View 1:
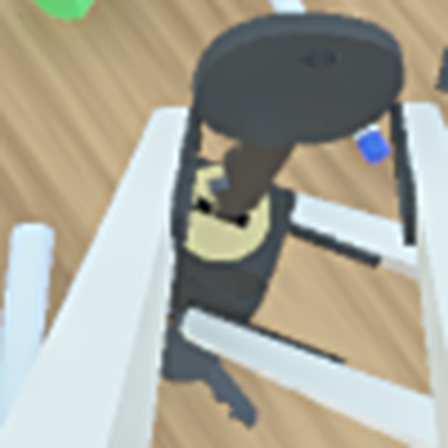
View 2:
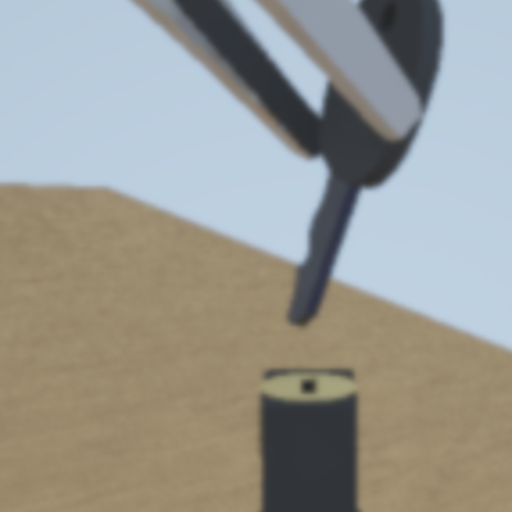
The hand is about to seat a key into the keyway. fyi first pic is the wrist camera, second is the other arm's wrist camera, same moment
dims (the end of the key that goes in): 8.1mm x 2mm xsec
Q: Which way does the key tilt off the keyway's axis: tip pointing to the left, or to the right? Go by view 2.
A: left
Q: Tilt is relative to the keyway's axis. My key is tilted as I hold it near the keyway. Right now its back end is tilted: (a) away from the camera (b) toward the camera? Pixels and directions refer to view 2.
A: b
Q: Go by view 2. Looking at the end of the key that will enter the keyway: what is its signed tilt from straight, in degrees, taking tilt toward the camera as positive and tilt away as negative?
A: -6°
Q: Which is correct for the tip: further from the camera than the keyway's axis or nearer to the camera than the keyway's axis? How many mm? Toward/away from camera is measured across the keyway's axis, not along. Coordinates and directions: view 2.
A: 0 mm
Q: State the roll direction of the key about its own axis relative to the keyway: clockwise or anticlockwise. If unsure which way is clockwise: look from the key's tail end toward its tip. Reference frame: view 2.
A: anticlockwise
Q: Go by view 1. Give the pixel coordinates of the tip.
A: [221, 211]
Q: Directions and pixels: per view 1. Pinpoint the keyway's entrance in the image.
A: [221, 212]
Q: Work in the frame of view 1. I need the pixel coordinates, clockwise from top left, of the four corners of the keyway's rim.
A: [197, 194], [252, 215], [246, 230], [191, 210]
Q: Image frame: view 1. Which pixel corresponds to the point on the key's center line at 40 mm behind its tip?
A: [316, 52]
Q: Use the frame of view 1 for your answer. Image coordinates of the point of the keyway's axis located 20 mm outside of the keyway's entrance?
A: [234, 181]
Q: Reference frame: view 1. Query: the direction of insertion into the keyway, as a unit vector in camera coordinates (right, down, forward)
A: [-0.14, 0.32, 0.94]
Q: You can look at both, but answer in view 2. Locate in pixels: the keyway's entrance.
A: [308, 386]
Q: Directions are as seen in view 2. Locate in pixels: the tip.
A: [294, 323]
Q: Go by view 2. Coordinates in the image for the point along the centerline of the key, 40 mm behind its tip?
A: [395, 30]
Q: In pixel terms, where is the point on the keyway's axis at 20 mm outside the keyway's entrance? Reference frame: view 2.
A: [307, 245]
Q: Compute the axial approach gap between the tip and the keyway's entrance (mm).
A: 9 mm
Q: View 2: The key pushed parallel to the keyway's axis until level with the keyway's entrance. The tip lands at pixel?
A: [295, 386]
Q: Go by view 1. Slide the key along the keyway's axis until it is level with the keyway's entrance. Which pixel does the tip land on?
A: [216, 224]
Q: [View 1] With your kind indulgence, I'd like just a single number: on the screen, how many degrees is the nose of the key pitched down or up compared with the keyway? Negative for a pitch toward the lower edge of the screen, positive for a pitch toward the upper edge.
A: -16°
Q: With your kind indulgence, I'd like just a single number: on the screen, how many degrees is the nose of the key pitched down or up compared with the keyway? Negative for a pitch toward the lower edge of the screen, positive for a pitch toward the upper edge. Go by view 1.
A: -16°
